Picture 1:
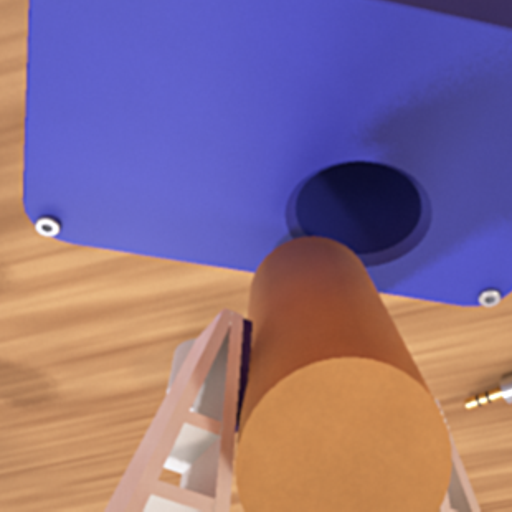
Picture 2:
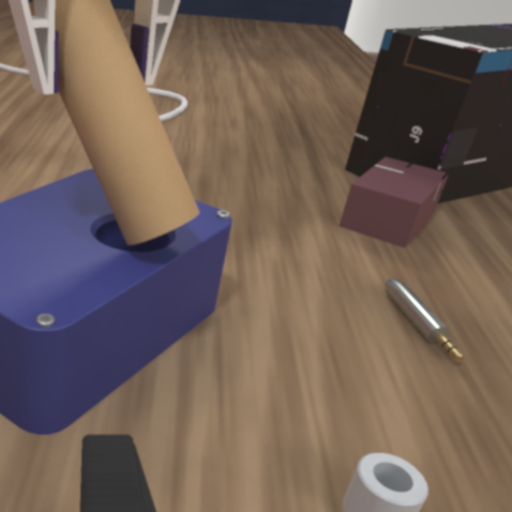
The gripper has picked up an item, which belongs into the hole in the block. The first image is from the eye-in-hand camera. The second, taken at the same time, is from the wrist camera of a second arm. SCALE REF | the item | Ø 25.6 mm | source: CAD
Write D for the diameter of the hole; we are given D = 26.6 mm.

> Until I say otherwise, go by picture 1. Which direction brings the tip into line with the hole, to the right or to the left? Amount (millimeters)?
9.8 mm right
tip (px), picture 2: (162, 228)
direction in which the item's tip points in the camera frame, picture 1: [-0.12, -0.04, 0.99]
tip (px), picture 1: (310, 297)
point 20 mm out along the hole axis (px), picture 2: (138, 178)

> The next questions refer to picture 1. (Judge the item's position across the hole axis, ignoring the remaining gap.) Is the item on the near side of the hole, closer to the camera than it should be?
No

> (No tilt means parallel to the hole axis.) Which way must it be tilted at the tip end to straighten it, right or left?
right
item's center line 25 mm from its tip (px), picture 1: (318, 332)
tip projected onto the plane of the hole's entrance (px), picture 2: (159, 253)
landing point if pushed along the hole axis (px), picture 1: (312, 264)
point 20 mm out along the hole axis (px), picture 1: (360, 289)

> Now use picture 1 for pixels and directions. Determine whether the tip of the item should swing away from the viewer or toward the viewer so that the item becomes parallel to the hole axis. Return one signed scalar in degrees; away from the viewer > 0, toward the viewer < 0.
-34
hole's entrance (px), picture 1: (358, 216)
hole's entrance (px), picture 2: (133, 230)

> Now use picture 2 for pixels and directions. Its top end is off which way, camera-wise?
Away from the camera.

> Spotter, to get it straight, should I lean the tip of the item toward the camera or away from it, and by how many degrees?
Away from the camera, 18°
